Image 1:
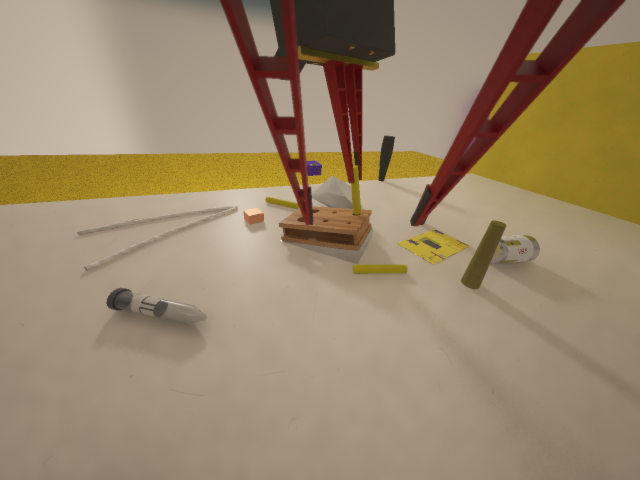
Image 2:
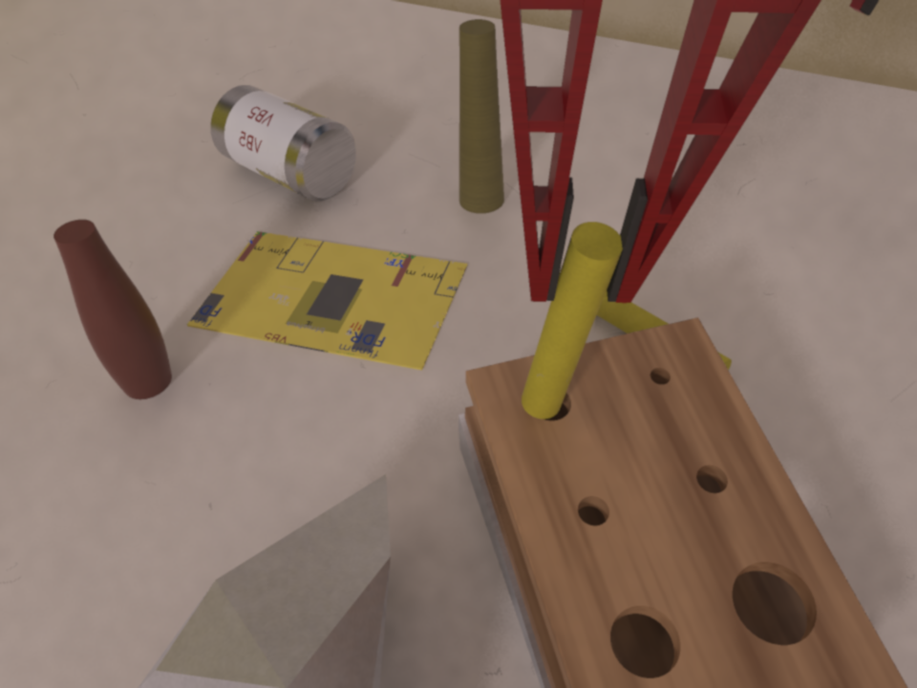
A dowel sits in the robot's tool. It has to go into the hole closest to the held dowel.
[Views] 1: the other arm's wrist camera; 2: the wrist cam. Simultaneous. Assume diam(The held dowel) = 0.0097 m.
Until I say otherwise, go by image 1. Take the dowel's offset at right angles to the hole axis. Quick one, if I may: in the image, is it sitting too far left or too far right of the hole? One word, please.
right
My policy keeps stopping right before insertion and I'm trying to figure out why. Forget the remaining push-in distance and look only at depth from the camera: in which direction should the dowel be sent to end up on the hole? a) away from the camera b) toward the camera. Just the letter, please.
b
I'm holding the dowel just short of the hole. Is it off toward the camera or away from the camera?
It's off away from the camera.
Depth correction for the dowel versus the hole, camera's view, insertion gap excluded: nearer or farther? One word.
nearer
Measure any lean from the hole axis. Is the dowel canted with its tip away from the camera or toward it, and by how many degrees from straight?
Tip away from the camera, 4.6°
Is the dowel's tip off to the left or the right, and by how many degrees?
The right, 2.8°
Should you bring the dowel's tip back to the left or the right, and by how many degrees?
The left, 2.8°
